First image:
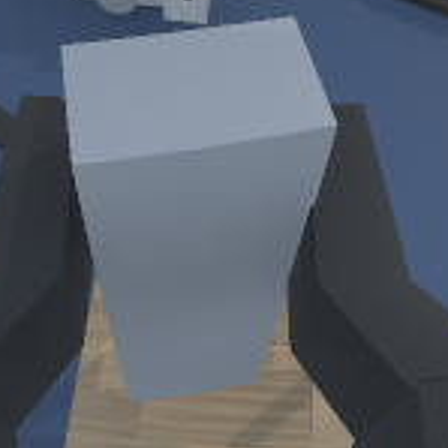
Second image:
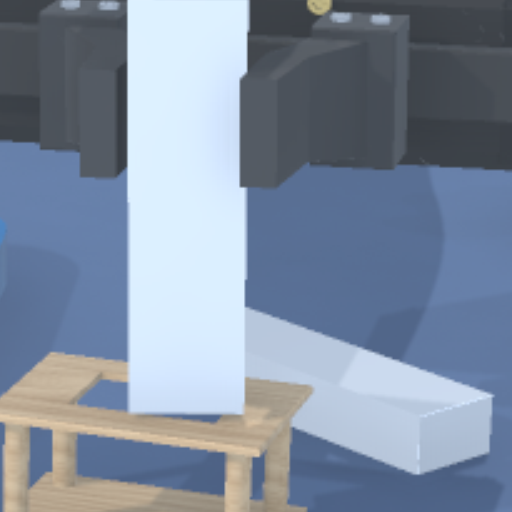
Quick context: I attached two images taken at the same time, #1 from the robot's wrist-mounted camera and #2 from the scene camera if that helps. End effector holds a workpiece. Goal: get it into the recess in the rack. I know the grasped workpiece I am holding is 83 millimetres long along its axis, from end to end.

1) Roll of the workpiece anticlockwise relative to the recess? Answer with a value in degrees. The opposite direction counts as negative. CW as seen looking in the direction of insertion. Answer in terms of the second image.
16
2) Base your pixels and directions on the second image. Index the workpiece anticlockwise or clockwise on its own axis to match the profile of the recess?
Clockwise
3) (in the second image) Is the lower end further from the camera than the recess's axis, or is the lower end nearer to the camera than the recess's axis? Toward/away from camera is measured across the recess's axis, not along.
Nearer
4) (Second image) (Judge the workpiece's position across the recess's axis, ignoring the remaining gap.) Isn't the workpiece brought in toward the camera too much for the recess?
Yes
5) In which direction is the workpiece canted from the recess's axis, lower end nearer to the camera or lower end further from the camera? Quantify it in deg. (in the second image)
1° nearer
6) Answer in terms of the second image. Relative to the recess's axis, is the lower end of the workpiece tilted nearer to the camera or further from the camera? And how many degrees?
1° nearer
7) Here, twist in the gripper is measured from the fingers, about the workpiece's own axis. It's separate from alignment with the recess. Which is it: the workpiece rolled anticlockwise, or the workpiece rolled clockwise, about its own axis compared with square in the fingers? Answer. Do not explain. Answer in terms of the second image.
Anticlockwise
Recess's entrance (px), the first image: (227, 392)
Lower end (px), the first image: (186, 360)
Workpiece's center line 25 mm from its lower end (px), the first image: (187, 315)
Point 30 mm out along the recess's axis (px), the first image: (231, 340)
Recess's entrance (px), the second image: (157, 397)
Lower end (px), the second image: (186, 403)
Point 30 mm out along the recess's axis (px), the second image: (161, 253)
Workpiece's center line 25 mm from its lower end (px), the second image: (187, 282)
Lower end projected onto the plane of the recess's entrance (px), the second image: (186, 410)
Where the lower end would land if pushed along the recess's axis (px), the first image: (186, 363)
